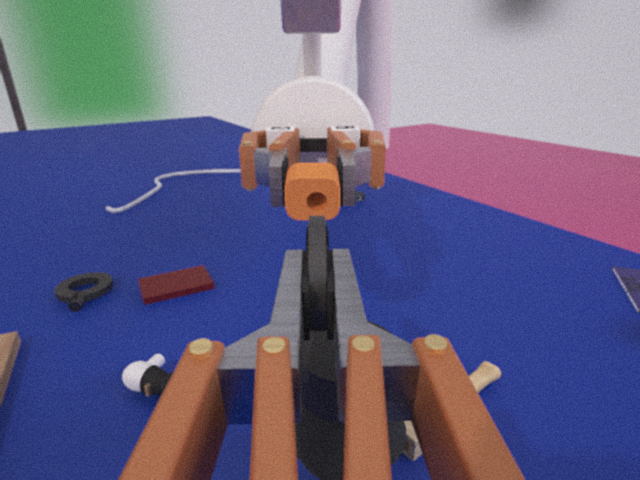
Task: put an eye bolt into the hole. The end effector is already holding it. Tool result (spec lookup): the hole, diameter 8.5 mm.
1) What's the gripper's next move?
It's lined up and straight, so guide it straight in.
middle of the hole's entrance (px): (316, 201)
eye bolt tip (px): (317, 229)
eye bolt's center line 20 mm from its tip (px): (317, 260)
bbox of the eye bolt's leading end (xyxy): [306, 220, 327, 238]
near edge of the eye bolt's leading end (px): (317, 220)
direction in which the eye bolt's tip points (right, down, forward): [-0.02, -0.53, 0.85]
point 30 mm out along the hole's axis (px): (317, 239)

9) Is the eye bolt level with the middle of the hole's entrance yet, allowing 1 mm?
no
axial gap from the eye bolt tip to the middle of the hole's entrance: 23 mm
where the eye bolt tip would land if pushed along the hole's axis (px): (316, 201)
